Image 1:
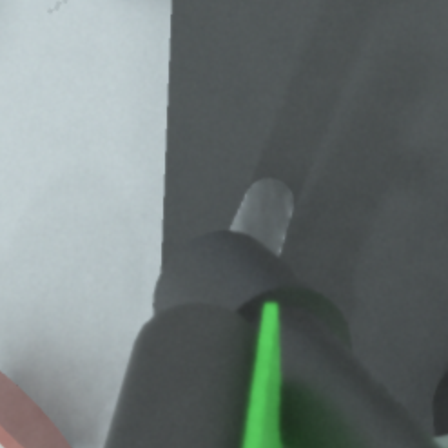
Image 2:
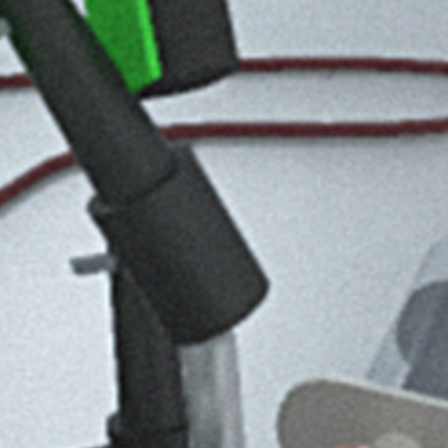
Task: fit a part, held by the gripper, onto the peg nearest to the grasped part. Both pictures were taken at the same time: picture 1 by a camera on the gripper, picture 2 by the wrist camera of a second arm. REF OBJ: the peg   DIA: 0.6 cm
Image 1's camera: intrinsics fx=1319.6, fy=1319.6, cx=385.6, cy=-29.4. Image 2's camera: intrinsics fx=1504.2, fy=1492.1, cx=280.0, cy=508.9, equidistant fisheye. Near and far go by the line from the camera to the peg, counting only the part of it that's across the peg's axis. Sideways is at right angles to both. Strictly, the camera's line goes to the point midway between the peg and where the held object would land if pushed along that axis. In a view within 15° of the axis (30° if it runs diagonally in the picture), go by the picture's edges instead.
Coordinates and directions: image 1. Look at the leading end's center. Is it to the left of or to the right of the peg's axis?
left
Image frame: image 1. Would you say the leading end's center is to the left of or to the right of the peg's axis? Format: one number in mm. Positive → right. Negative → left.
-1.5
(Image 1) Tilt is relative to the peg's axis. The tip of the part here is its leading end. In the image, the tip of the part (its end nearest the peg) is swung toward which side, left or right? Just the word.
left
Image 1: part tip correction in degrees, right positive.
24
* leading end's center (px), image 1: (217, 295)
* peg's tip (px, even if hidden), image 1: (237, 288)
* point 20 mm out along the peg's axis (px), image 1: (208, 363)
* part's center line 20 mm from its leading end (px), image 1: (294, 375)
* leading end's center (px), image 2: (219, 311)
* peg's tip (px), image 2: (207, 337)
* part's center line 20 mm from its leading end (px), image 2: (123, 154)
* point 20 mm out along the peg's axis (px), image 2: (191, 152)
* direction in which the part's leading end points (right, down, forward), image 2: [0.46, 0.73, 0.51]
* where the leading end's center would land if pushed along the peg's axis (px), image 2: (221, 334)
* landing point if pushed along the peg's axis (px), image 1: (221, 286)
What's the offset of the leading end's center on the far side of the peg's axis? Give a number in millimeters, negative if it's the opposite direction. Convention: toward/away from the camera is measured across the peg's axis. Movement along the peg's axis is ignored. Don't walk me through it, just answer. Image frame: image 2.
0.4
